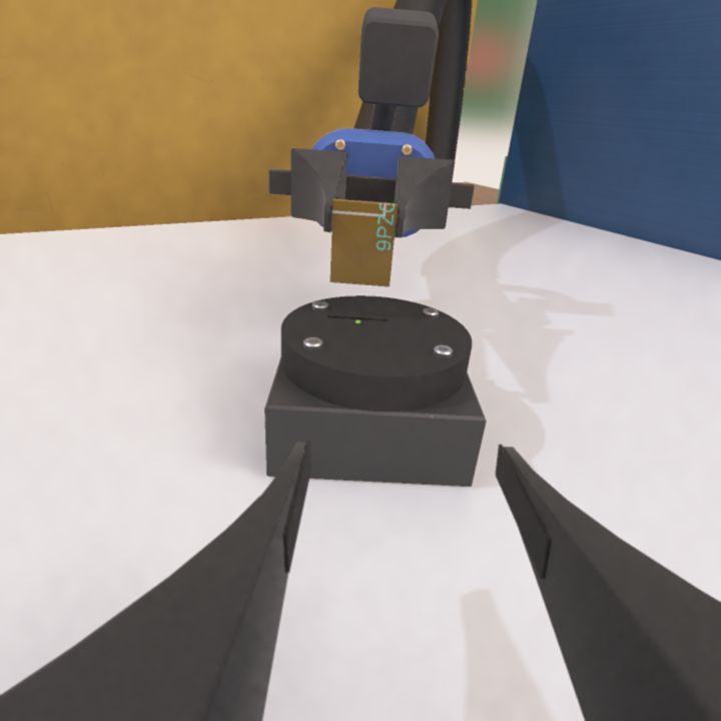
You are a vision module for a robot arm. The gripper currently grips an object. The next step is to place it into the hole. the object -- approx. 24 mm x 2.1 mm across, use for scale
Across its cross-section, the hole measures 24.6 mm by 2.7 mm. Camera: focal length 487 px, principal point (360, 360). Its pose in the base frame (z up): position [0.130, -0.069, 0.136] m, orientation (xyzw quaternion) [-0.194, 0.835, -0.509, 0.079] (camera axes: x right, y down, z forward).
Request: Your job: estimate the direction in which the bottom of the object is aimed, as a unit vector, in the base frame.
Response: [0.00, 0.00, -1.00]

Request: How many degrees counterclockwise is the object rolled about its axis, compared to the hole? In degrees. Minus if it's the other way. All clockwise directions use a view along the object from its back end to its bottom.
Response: -3

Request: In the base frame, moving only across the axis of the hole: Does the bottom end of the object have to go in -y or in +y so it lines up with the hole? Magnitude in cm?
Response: 0.1 cm +y

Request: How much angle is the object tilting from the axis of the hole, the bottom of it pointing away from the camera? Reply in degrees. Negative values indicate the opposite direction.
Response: 0

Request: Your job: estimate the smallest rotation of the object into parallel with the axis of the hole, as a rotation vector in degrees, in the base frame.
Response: [0, 0, 0]

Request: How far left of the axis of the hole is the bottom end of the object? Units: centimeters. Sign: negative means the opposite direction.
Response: 0.0
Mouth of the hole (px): (358, 318)
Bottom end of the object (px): (359, 284)
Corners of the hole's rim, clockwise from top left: (328, 315), (387, 318), (387, 321), (328, 317)
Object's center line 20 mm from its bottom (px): (363, 234)
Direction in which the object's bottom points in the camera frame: [-0.07, 0.88, 0.47]
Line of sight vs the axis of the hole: 67°

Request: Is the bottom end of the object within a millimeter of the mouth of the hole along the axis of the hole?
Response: No
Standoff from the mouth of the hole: 1.5 cm
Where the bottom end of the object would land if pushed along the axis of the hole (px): (357, 317)
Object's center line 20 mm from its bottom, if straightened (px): (363, 234)
